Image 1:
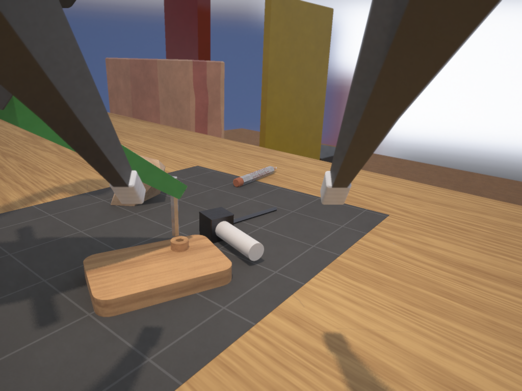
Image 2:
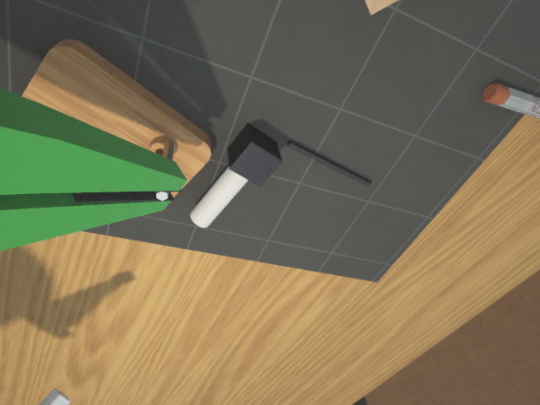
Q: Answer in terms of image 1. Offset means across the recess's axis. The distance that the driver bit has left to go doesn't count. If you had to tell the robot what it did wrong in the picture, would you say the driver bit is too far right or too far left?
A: I'd say it's too far left.
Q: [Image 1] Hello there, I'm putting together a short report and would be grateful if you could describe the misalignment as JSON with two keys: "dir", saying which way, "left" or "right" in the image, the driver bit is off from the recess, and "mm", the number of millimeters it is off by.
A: {"dir": "left", "mm": 2.4}
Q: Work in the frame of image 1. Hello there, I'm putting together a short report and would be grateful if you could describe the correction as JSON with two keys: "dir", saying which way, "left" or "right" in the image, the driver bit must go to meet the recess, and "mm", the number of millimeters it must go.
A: {"dir": "right", "mm": 2.4}
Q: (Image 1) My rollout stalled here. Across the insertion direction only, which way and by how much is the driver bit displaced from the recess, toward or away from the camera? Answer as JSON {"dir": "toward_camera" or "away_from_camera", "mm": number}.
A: {"dir": "away_from_camera", "mm": 7.1}
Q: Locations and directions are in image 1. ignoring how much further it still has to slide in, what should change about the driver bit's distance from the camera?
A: make it closer
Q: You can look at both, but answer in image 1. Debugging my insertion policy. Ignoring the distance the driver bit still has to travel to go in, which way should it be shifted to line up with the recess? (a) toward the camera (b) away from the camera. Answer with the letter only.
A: a
